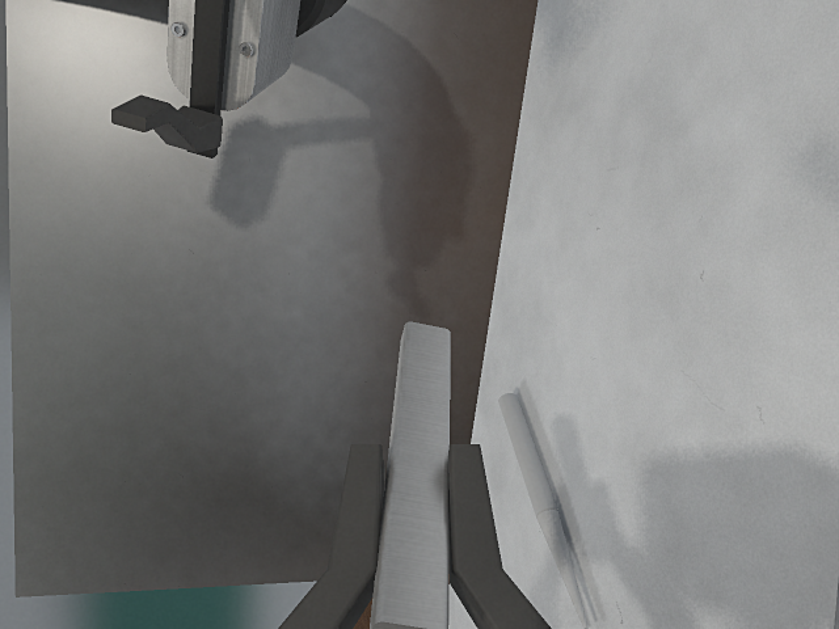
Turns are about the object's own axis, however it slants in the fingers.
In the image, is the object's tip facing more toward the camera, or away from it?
Away
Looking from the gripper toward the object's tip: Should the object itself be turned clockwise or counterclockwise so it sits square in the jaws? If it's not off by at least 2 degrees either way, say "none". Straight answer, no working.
Counterclockwise
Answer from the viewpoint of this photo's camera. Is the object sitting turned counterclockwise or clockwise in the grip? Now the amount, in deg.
12 degrees clockwise
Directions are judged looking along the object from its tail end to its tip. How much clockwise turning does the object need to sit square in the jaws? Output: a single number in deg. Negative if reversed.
-12
